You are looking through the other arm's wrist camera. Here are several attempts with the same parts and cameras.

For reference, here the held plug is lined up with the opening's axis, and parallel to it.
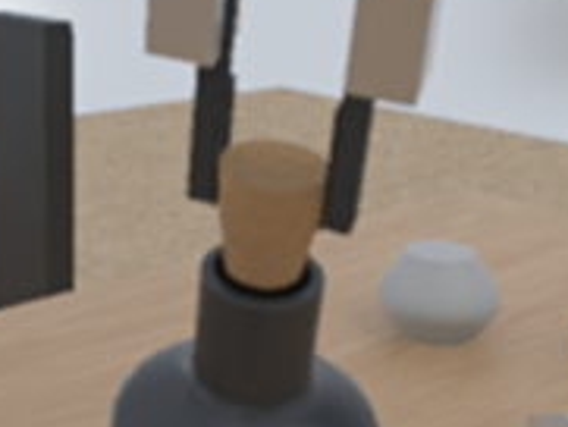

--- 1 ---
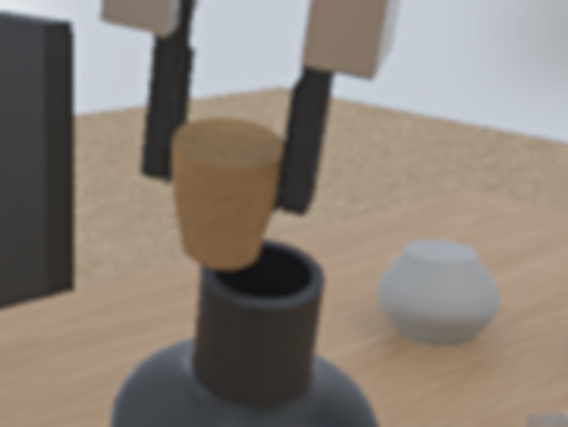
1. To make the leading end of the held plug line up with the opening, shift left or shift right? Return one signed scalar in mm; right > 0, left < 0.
+11.4
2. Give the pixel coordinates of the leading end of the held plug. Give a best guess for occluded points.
(219, 247)

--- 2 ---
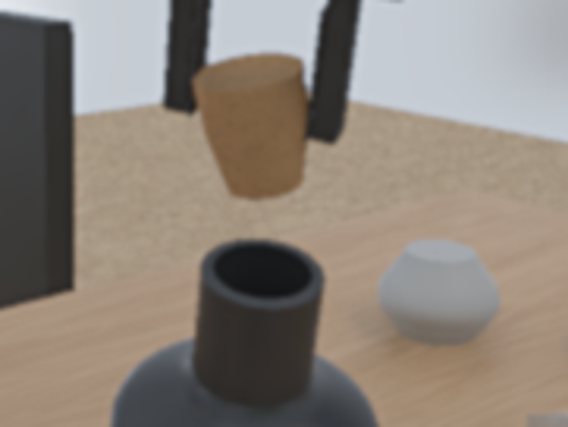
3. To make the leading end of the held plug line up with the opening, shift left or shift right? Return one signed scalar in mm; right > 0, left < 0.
+1.8
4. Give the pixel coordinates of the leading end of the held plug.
(265, 183)

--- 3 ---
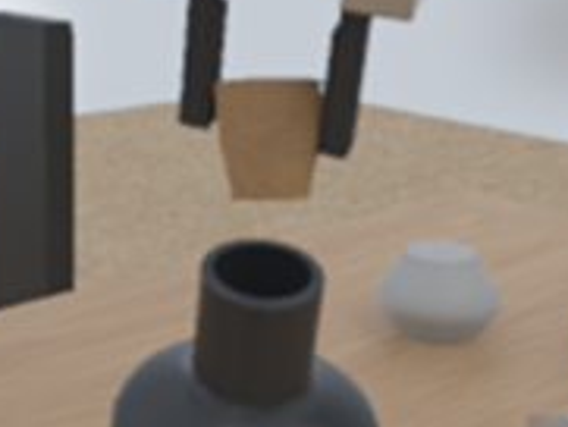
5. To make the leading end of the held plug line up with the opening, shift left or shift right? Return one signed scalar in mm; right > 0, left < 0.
0.0
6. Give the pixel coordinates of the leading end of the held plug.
(270, 199)

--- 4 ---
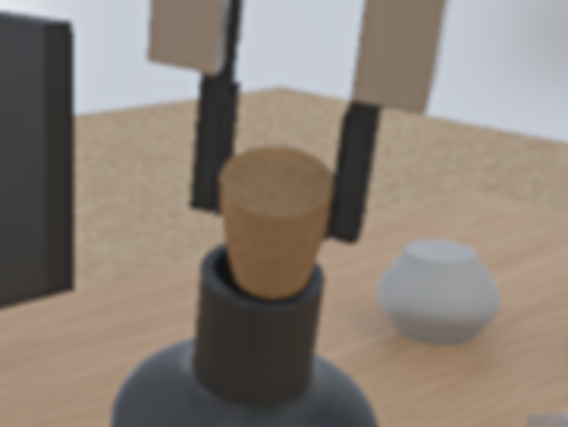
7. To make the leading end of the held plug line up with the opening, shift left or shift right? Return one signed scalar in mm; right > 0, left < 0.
-2.3
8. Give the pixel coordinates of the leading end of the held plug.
(271, 270)

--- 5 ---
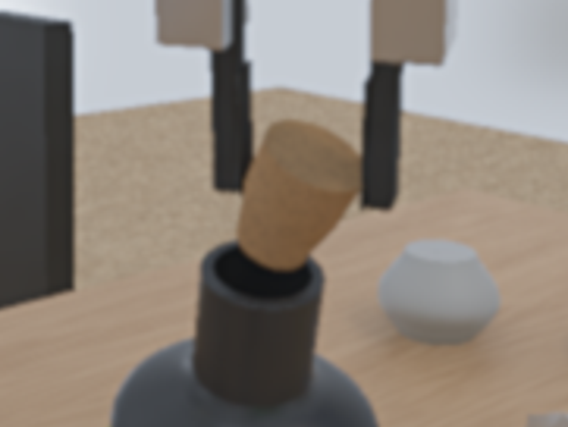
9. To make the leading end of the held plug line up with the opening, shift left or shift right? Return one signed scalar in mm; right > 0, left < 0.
-1.2
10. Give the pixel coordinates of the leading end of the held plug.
(270, 242)

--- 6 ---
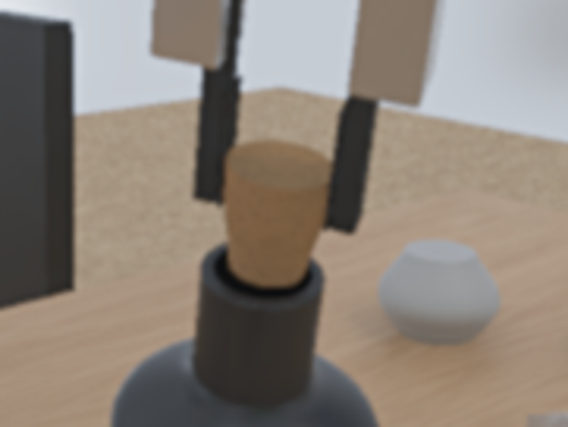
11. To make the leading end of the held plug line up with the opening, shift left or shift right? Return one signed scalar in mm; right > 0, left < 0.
-1.0
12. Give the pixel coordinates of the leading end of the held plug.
(267, 265)

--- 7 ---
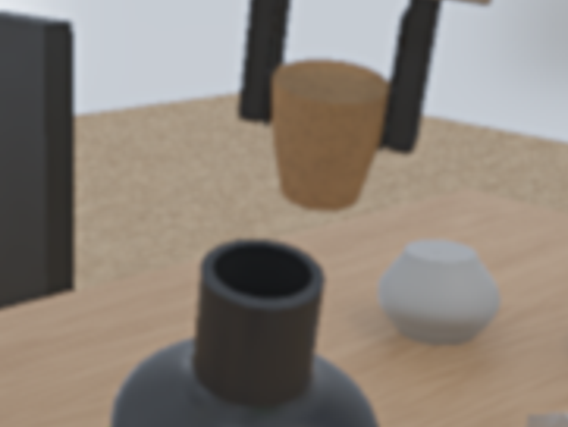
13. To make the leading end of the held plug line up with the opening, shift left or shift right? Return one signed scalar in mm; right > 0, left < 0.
-11.7
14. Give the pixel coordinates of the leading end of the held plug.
(319, 192)
